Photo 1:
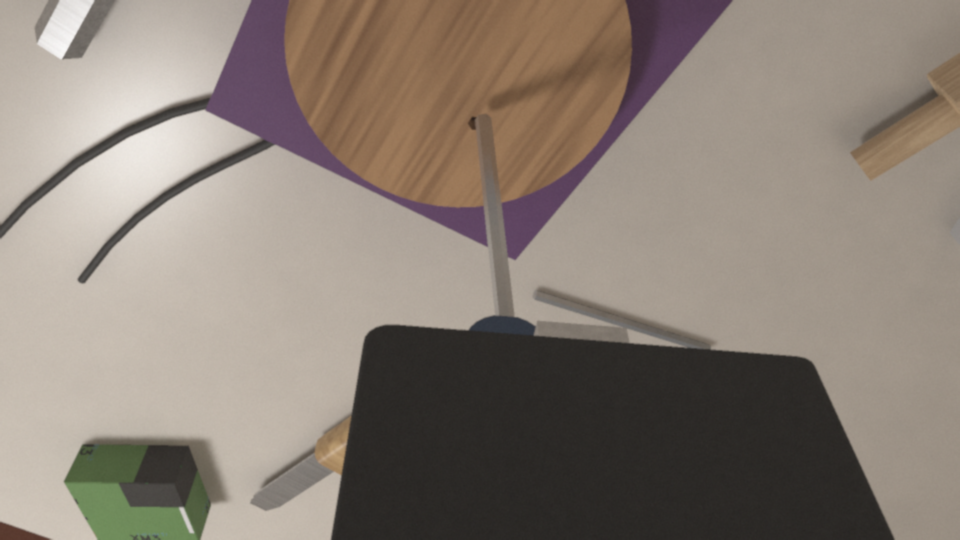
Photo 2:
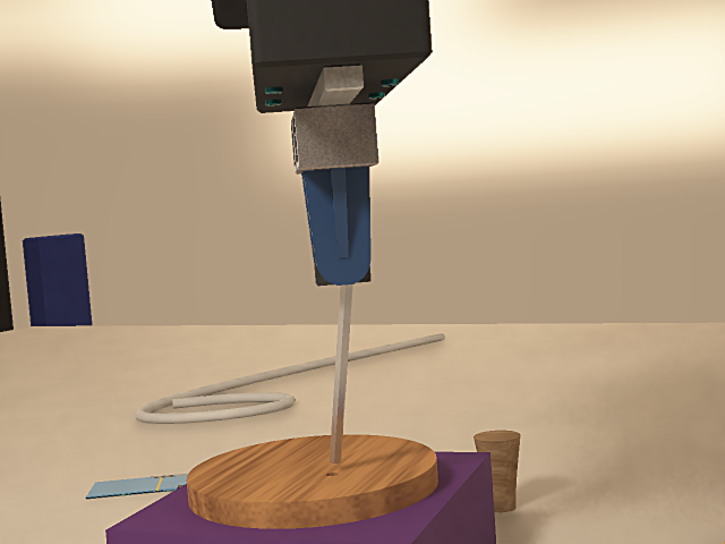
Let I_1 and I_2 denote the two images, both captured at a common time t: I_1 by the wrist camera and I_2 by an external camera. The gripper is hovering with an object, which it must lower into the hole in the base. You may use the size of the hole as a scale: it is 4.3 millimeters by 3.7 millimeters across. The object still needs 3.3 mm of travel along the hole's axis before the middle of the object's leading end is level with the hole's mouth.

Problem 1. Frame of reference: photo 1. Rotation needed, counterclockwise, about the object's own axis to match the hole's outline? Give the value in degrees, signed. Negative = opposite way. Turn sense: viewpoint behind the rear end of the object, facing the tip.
-10.8

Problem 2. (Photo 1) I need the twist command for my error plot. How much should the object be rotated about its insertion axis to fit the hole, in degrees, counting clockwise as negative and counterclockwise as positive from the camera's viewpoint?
-10.8°

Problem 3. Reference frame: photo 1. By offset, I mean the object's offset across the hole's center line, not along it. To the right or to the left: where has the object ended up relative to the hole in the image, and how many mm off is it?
To the right, 2 mm

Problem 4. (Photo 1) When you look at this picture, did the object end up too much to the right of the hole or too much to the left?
right

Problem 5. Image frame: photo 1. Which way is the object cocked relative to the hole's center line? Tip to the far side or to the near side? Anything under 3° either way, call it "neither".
near side

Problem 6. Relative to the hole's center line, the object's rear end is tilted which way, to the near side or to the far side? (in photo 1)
far side

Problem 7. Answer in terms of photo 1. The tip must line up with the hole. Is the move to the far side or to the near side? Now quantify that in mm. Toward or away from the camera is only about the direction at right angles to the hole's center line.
3 mm to the far side

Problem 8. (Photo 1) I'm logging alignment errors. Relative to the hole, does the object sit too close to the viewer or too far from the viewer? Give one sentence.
It sits too close to the viewer.
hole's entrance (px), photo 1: [476, 123]
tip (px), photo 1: [483, 118]
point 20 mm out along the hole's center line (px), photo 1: [475, 166]
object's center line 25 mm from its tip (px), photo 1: [492, 199]
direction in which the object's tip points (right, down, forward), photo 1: [-0.08, -0.84, 0.53]
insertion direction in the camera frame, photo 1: [0.00, -0.65, 0.76]
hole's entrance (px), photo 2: [332, 474]
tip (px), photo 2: [335, 461]
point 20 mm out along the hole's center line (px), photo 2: [327, 411]
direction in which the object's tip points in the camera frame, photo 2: [-0.07, 0.94, 0.35]
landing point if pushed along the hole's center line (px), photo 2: [336, 471]
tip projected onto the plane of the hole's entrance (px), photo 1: [483, 111]

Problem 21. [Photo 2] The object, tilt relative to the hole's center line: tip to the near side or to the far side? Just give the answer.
far side
